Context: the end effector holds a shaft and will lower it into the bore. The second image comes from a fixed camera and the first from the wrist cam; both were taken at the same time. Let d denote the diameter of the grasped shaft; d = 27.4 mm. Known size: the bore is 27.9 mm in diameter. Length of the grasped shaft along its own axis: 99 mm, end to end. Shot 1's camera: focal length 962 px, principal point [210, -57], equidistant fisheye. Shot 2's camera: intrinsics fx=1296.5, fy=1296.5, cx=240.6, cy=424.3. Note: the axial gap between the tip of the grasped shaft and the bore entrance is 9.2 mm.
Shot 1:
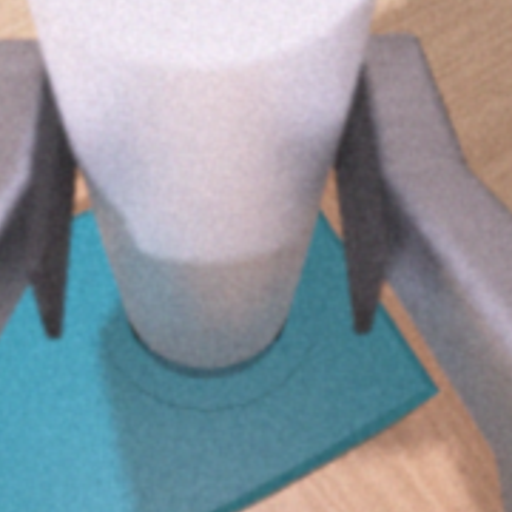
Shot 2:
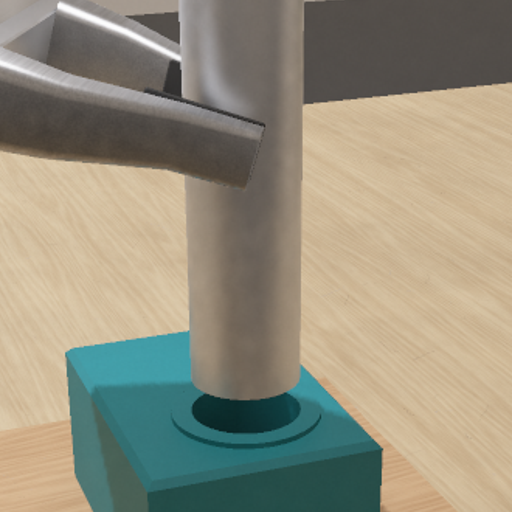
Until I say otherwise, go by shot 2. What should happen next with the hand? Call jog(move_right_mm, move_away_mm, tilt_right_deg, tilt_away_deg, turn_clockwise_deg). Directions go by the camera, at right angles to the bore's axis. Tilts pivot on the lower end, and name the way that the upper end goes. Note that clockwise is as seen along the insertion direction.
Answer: jog(0.0, 0.1, 0, 0, 0)
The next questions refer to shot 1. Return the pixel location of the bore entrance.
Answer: [207, 300]
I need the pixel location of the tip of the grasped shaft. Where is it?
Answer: [207, 285]
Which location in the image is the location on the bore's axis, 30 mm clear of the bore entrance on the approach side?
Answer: [206, 246]
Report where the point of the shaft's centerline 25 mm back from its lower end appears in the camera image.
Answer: [206, 237]
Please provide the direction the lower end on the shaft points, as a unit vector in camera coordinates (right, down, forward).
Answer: [0.00, 0.59, 0.81]
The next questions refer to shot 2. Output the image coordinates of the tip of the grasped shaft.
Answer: [245, 376]
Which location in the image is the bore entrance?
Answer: [246, 408]
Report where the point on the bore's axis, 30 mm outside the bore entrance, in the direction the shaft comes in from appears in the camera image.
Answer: [244, 298]
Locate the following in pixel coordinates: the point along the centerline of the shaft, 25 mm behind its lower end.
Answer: [244, 282]
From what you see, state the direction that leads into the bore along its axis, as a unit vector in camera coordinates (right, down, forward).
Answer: [0.01, 0.89, 0.46]
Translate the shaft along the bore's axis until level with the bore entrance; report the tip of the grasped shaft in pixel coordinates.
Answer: [245, 408]
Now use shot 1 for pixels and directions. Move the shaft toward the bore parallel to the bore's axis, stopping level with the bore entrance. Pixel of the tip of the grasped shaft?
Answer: [207, 300]
